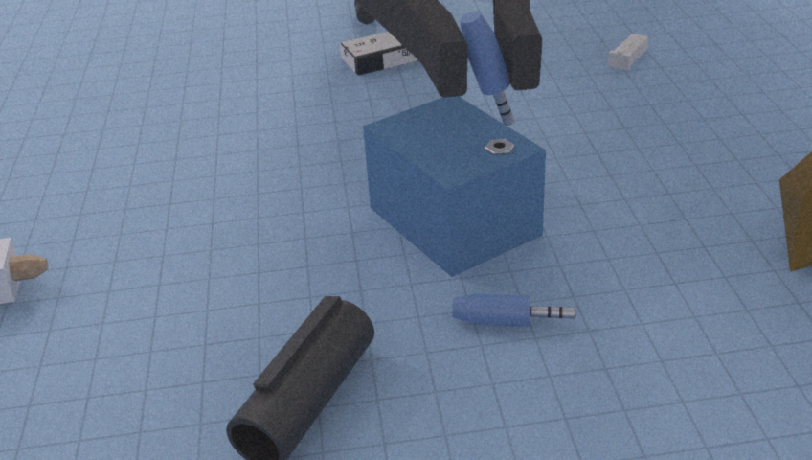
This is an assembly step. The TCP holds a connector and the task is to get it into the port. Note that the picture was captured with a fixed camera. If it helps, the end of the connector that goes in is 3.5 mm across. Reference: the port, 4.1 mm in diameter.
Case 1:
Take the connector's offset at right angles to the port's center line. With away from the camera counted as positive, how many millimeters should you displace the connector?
16 mm
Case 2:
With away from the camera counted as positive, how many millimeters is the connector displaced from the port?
-16 mm
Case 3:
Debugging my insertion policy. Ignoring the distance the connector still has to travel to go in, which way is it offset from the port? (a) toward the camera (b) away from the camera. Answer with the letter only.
a
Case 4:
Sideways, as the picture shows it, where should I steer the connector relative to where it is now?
Further left
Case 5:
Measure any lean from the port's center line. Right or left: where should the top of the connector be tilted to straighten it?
right
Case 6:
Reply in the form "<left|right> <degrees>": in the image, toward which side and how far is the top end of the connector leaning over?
left 17
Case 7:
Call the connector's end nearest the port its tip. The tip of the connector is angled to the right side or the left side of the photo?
It is angled to the right side.
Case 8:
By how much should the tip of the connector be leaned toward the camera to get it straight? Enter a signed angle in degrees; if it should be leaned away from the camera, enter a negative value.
5°
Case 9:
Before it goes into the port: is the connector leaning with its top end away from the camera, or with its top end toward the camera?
toward
